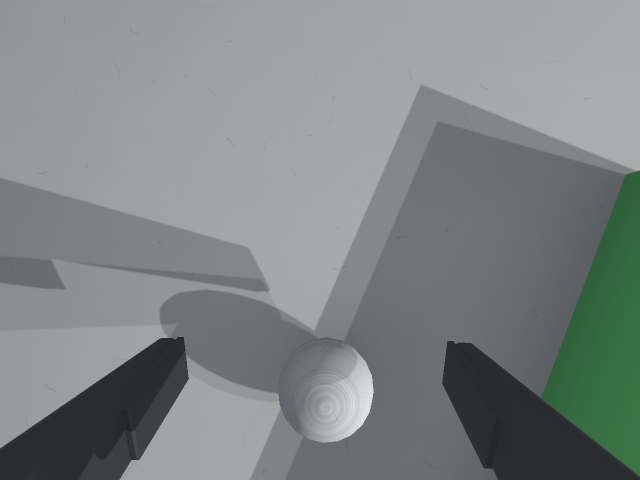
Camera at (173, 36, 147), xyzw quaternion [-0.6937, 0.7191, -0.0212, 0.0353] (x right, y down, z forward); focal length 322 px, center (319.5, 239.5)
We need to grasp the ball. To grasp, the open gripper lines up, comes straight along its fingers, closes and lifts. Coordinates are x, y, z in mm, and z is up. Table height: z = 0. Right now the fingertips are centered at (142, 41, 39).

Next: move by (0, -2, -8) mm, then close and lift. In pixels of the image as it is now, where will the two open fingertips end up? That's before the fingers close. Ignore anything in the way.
(202, 350) and (441, 354)

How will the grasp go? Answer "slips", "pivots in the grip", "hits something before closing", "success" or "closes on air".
slips
